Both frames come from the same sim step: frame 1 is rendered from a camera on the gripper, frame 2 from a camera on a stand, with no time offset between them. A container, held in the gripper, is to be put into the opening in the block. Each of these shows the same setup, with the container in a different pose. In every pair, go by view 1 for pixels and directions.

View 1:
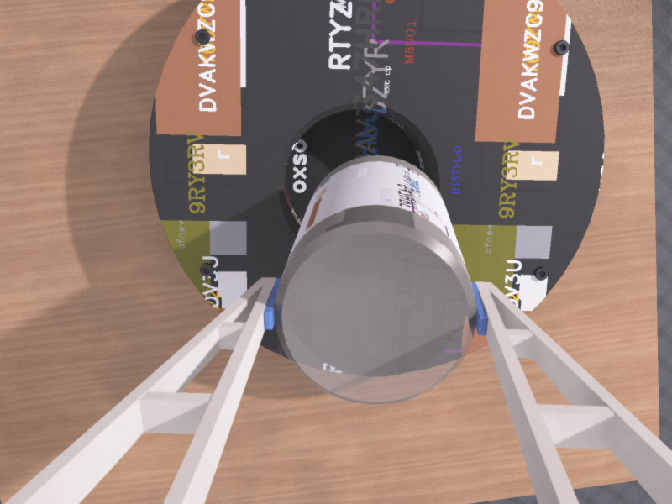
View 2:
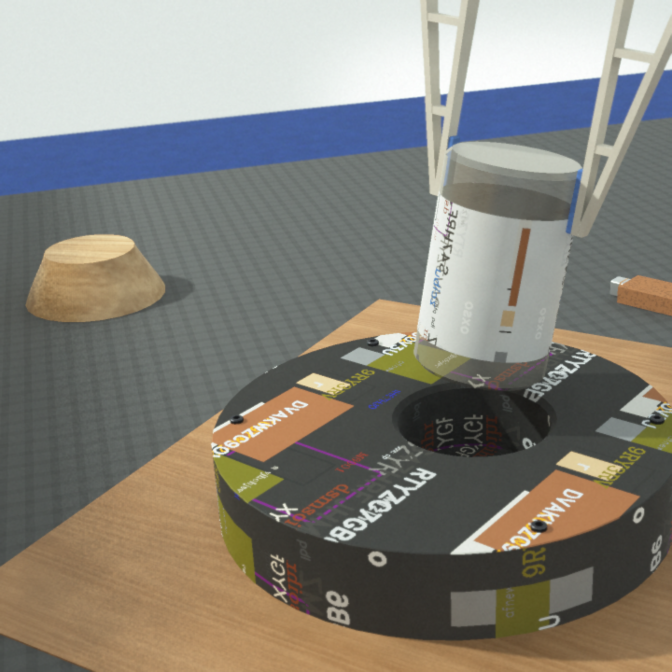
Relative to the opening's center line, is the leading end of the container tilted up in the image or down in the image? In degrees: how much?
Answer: 8° up
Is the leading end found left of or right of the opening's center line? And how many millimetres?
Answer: 4.6 mm right
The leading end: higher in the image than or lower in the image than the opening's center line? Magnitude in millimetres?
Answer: 11.0 mm lower
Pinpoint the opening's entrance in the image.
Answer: (359, 186)
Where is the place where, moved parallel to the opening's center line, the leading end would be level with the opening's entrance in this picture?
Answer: (372, 216)
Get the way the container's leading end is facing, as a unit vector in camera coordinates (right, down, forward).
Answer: [0.06, -0.34, 0.94]

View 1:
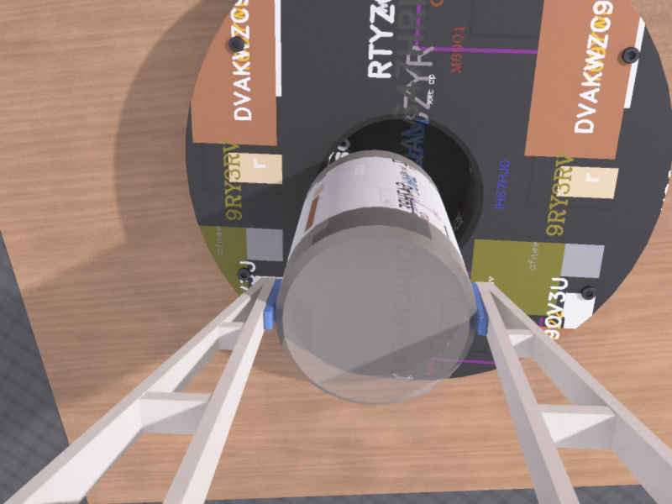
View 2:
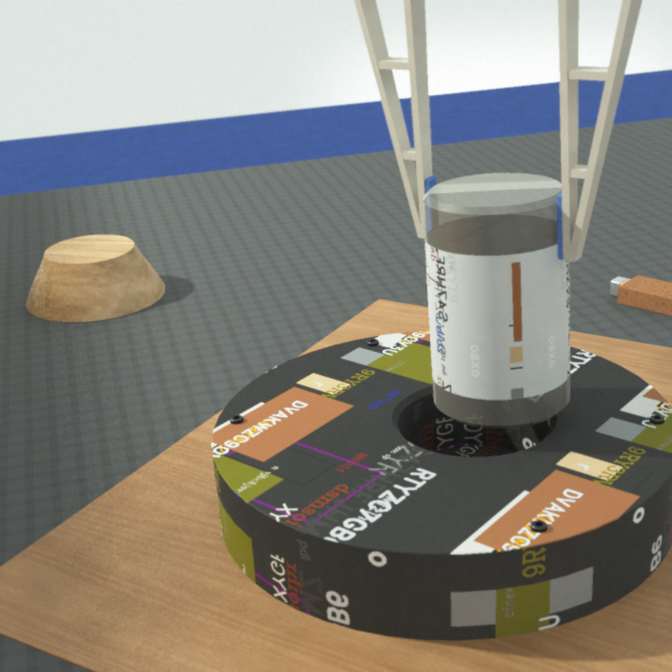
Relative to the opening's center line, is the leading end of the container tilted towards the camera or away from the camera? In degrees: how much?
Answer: 1° towards
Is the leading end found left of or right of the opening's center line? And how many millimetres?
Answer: 8.2 mm left
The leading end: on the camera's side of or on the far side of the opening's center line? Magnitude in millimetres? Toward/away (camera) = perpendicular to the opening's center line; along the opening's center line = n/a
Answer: 5.2 mm to the far side
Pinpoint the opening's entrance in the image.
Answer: (397, 198)
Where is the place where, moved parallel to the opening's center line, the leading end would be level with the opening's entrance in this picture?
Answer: (373, 211)
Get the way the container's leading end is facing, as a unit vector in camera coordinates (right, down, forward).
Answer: [0.04, -0.37, 0.93]

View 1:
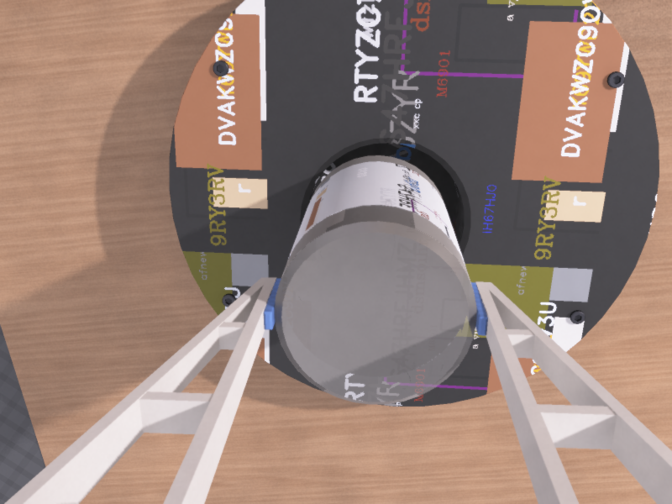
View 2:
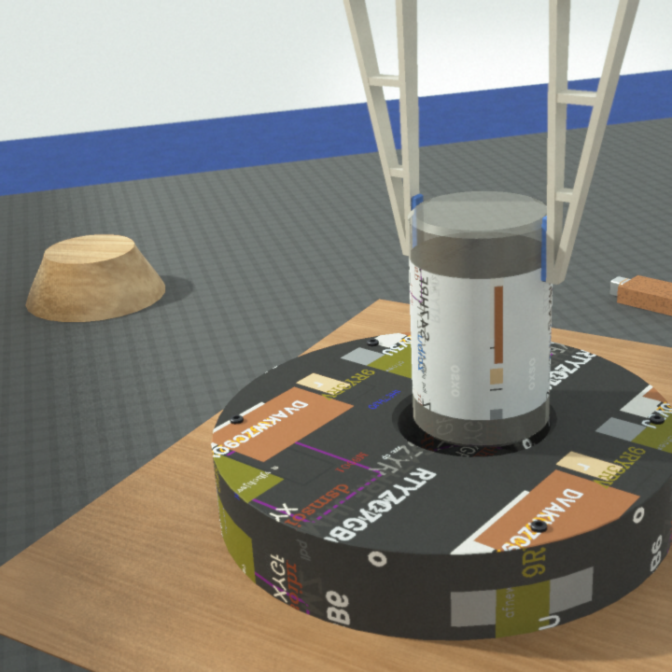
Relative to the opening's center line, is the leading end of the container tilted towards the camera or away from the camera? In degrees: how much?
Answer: 0°
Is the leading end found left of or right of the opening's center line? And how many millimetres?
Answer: 2.9 mm left
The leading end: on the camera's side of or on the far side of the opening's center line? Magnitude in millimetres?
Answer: 0.1 mm to the camera's side
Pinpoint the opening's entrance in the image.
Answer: (384, 223)
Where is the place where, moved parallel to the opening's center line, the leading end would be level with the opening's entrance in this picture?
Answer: (376, 222)
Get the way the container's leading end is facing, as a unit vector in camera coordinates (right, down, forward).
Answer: [0.06, -0.34, 0.94]

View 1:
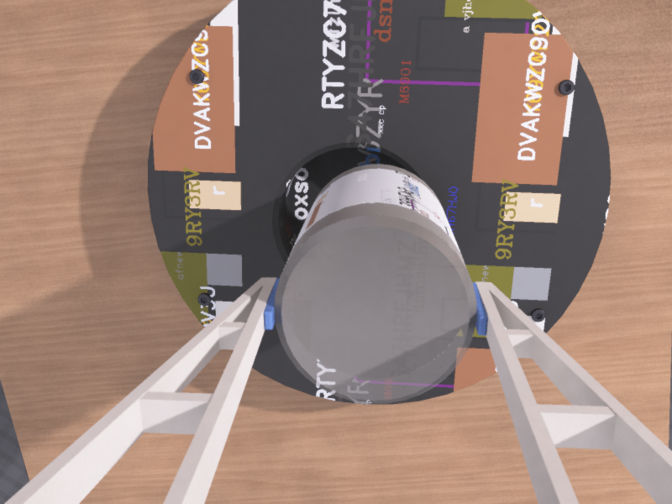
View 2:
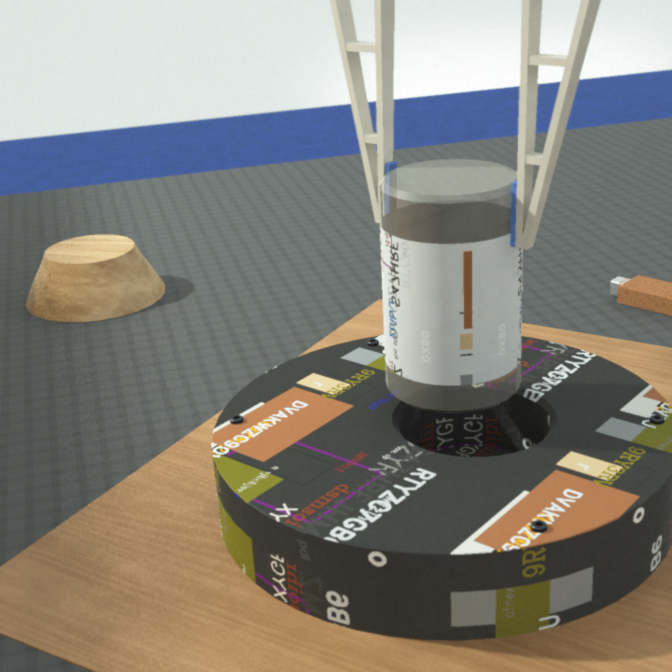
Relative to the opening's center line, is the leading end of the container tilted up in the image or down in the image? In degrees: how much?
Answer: 0°
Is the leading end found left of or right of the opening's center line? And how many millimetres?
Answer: 8.5 mm right
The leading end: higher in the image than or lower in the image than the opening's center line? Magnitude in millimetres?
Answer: 0.1 mm lower
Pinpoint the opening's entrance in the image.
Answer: (352, 223)
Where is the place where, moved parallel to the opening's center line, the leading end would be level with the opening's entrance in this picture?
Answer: (376, 224)
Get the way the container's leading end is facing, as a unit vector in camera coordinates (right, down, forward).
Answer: [0.06, -0.29, 0.96]

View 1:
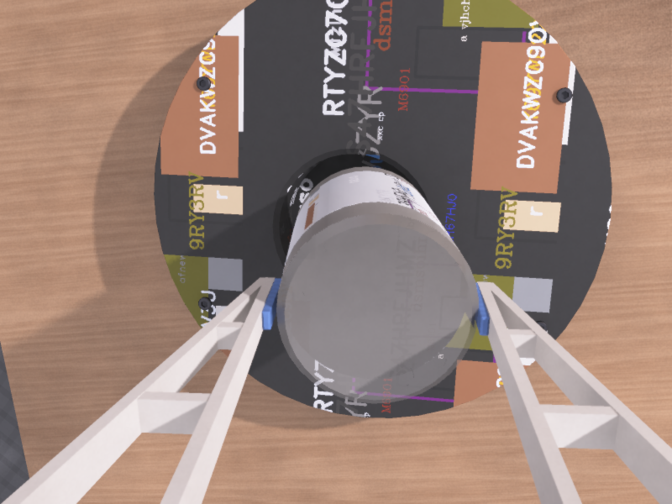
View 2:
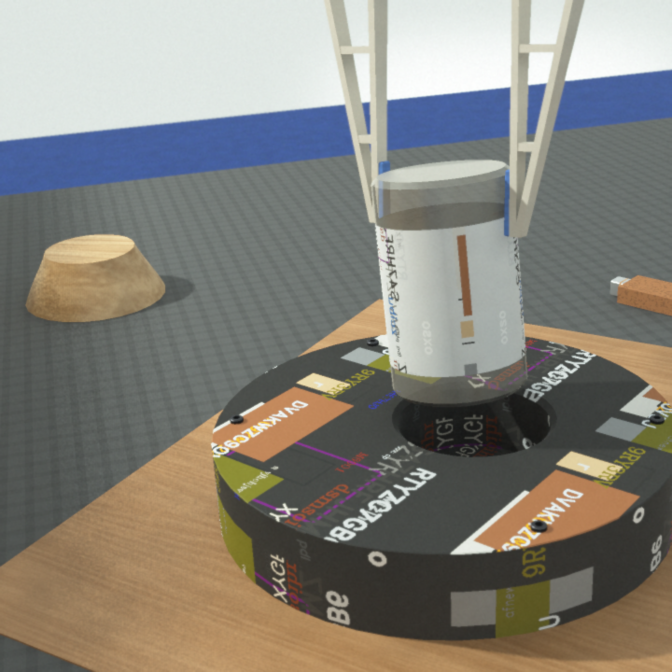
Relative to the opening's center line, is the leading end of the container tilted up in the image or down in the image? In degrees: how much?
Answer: 4° up
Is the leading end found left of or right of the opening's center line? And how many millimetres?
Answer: 5.2 mm right
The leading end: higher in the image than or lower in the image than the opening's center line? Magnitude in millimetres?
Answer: 0.3 mm higher
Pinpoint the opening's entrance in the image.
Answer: (351, 230)
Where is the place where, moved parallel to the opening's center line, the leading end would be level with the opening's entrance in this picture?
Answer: (366, 229)
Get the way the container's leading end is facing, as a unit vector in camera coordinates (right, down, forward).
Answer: [0.00, -0.27, 0.96]
